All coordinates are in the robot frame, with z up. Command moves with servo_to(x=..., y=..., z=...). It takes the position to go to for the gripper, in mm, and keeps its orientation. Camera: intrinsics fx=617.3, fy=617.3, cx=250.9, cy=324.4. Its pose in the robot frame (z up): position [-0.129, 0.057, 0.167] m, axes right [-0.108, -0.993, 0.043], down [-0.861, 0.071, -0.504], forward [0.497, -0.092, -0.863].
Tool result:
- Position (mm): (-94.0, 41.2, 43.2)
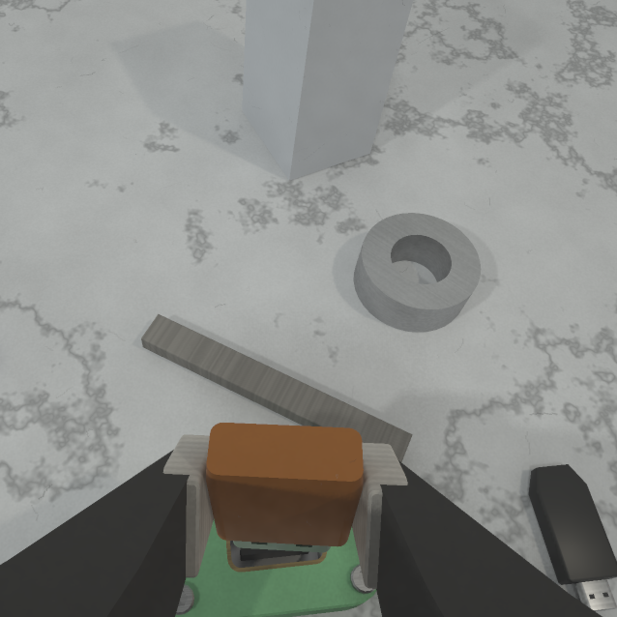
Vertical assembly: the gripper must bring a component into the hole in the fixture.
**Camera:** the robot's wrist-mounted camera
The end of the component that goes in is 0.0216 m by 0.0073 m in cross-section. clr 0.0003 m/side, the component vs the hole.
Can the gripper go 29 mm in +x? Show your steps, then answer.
Now at (-94.0, 41.2, 43.2)
Move by (29.0, 0.0, 0.0)
x: -94.0 + 29.0 = -65.0
y: 41.2 + 0.0 = 41.2
z: 43.2 + 0.0 = 43.2
Answer: servo_to(x=-65.0, y=41.2, z=43.2)

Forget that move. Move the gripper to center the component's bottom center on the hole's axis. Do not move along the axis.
servo_to(x=-93.8, y=41.2, z=43.2)
